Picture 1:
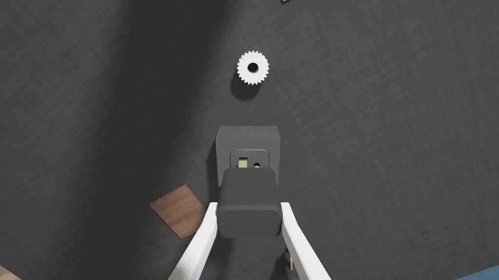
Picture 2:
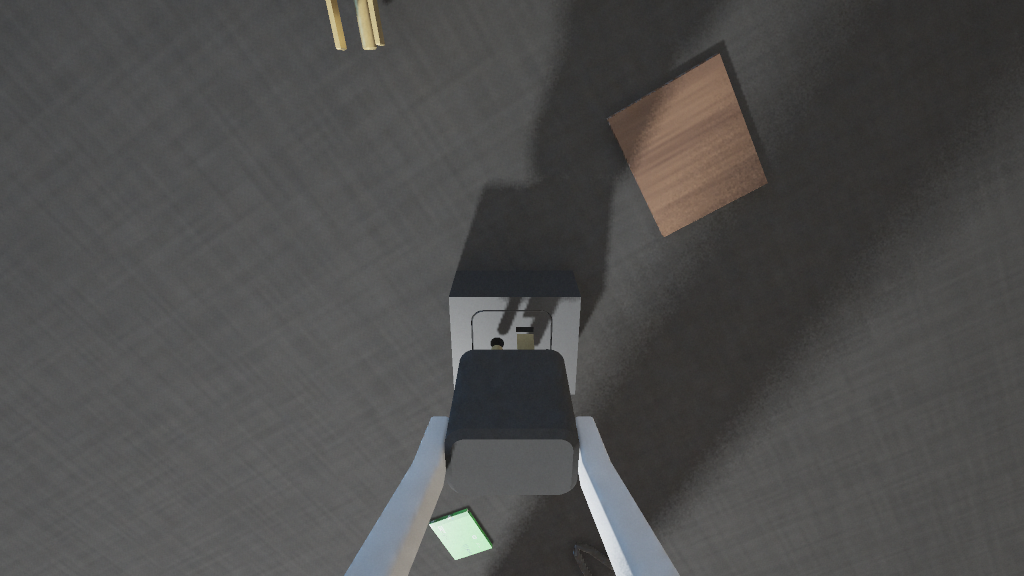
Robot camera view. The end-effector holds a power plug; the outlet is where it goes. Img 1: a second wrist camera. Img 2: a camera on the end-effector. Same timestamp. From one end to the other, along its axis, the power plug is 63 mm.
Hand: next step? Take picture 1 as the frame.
It's lined up and straight, so slide it straight in.
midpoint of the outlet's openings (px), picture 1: (249, 165)
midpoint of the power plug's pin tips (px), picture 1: (249, 168)
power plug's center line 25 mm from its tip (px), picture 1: (249, 185)
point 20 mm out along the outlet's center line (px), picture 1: (249, 178)
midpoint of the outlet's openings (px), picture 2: (511, 343)
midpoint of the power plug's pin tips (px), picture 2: (511, 349)
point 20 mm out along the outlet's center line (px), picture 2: (511, 371)
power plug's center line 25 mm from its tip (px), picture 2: (511, 386)
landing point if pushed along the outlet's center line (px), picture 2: (511, 343)
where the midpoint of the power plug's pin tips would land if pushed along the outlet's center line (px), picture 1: (249, 165)
